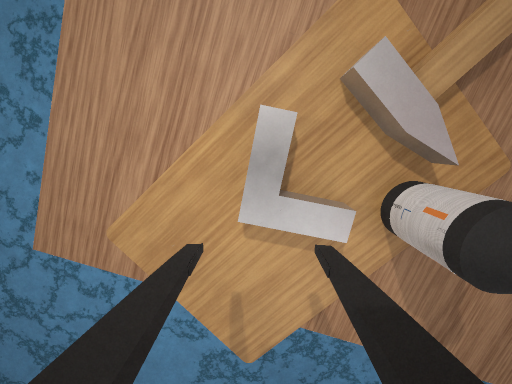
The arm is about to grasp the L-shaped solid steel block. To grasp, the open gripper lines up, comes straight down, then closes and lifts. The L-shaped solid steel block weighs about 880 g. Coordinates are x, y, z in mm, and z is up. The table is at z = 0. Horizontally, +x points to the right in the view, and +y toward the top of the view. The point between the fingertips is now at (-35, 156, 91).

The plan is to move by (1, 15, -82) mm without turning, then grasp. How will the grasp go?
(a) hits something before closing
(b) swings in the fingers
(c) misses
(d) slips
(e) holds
e

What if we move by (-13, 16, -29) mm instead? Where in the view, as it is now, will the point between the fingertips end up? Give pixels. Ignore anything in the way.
(237, 202)

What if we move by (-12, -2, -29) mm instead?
(239, 230)

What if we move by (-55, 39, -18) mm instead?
(159, 167)

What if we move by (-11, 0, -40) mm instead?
(242, 221)
